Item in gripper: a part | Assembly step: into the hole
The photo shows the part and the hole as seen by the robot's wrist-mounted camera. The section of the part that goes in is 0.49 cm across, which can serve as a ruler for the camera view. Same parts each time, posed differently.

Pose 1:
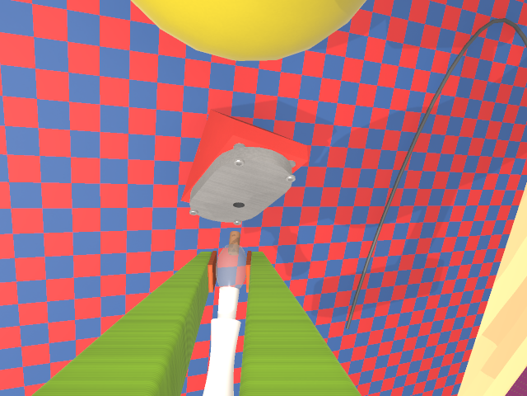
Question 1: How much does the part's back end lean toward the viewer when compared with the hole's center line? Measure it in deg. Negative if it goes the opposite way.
1
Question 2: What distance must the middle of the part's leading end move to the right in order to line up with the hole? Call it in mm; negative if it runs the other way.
1.2
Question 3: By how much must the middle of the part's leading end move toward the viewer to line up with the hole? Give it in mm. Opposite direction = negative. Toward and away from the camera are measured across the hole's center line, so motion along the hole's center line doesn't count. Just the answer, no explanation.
-0.9
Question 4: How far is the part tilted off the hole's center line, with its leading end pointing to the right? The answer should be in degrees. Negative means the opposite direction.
3
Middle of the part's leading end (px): (235, 233)
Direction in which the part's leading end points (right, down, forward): [0.06, -0.86, 0.50]

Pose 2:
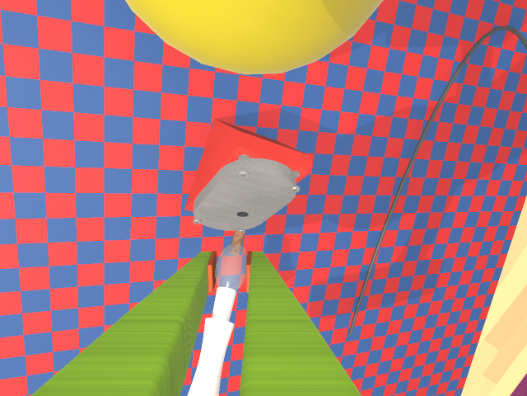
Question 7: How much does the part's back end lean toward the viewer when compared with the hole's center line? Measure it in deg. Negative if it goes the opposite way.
-2
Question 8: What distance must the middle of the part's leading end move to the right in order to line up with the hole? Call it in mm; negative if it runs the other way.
1.2
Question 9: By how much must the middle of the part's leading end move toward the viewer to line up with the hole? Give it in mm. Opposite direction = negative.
-3.9
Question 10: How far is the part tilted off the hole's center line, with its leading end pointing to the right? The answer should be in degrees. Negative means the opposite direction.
10
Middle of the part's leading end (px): (239, 233)
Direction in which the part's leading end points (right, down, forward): [0.17, -0.87, 0.45]

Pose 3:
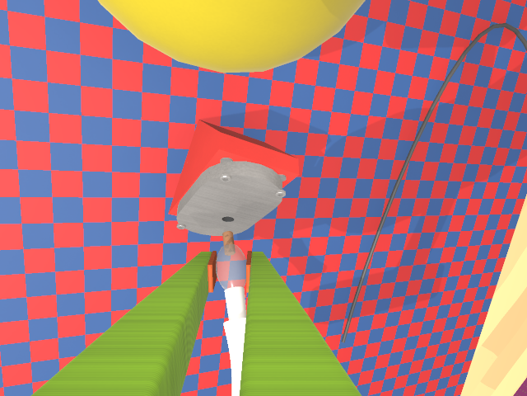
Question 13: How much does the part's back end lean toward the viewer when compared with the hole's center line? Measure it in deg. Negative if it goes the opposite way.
1
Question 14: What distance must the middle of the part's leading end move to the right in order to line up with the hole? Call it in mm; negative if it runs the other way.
-0.2
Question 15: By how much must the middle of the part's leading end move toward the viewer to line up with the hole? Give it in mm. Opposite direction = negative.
2.2
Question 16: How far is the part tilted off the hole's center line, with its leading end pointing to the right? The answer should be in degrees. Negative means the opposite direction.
-9
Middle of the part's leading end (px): (227, 233)
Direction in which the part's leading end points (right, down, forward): [-0.15, -0.87, 0.47]

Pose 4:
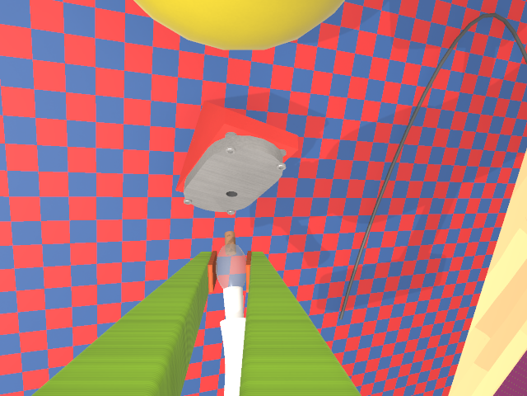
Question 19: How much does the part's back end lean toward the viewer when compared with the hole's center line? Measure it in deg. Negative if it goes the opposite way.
3
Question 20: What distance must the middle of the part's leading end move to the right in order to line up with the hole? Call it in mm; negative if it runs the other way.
0.1
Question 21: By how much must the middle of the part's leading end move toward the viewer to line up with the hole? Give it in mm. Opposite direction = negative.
-2.2
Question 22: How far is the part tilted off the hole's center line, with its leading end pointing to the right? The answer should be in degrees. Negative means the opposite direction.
-5
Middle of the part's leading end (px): (229, 233)
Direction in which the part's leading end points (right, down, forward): [-0.10, -0.86, 0.50]

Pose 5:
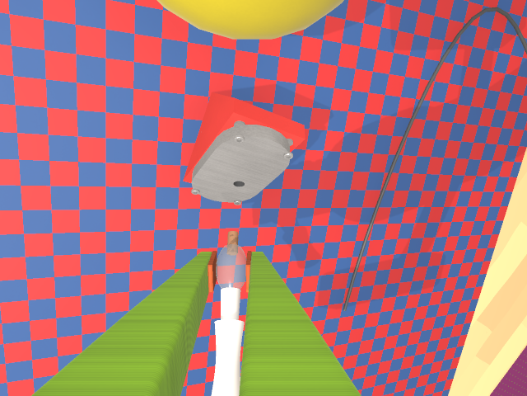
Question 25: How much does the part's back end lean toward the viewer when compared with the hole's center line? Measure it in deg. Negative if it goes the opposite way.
0
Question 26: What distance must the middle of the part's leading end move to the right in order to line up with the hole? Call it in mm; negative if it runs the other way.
1.9
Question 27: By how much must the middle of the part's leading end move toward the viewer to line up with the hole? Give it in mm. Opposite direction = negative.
-2.7
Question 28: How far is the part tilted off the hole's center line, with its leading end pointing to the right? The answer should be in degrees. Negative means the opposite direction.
0
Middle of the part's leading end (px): (233, 232)
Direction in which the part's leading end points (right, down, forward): [0.00, -0.88, 0.48]
